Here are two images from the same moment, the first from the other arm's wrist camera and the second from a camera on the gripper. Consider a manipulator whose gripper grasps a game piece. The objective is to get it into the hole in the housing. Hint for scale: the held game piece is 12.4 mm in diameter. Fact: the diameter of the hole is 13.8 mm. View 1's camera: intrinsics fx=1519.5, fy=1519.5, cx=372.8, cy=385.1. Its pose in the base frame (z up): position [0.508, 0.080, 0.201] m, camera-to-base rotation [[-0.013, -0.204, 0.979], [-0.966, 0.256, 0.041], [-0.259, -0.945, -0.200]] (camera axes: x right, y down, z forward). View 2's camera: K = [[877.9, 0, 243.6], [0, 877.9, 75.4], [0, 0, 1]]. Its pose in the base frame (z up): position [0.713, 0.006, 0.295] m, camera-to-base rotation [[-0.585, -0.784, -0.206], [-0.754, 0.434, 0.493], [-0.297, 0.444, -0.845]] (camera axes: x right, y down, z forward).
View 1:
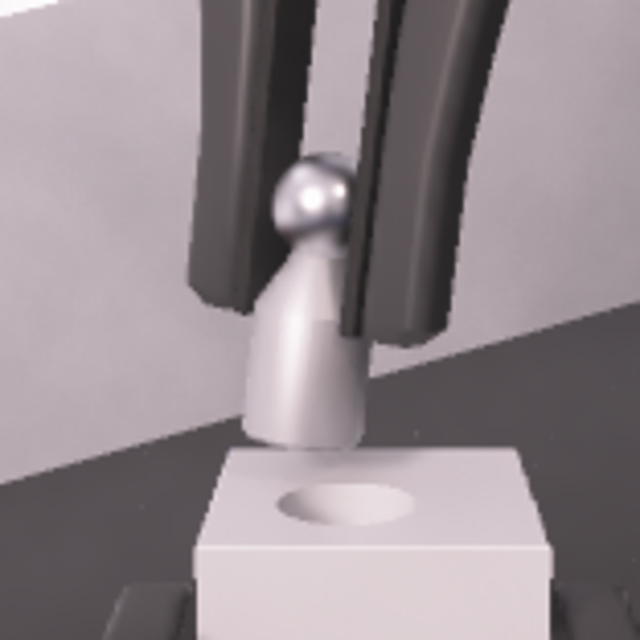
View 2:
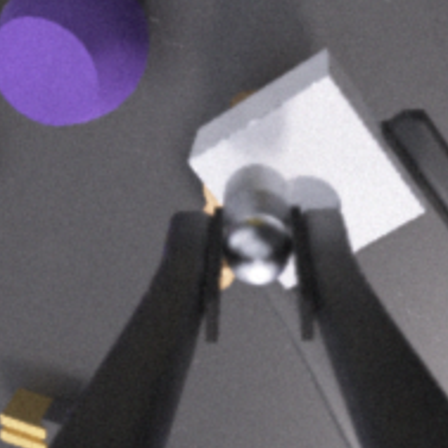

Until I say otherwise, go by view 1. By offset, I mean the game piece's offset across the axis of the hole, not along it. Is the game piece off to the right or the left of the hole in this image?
The left
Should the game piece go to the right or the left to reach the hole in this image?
The right
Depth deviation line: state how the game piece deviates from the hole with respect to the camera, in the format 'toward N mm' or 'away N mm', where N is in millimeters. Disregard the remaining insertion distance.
away 9.4 mm
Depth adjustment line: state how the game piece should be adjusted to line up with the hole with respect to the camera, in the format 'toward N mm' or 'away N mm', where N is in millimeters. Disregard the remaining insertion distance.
toward 9.4 mm
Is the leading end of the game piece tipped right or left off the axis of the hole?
left
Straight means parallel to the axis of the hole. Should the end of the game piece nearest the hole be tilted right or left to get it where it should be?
right
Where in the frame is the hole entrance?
[347, 503]
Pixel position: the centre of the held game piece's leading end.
[301, 437]
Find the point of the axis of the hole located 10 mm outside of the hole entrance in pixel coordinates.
[346, 404]
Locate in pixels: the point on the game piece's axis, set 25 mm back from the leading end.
[328, 195]
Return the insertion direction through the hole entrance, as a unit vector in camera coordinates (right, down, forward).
[0.00, 0.97, 0.22]
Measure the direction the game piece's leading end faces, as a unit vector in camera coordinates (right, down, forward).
[-0.12, 0.98, 0.19]
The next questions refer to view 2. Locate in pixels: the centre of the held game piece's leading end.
[256, 194]
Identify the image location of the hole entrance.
[306, 207]
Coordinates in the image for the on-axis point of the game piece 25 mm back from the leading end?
[257, 252]
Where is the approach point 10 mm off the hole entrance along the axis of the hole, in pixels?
[305, 233]
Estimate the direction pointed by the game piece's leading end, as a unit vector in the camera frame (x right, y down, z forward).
[0.01, -0.24, 0.97]
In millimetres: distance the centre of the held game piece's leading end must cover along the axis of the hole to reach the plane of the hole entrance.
4.3 mm
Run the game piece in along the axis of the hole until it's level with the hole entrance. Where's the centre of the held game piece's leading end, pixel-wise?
[257, 183]
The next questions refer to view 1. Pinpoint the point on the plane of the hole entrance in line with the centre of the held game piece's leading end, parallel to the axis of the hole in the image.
[301, 476]
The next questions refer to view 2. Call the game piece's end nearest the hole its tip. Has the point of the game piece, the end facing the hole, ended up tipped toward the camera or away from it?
Away from it
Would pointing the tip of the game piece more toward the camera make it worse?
No
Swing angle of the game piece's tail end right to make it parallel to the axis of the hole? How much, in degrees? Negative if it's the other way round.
-4
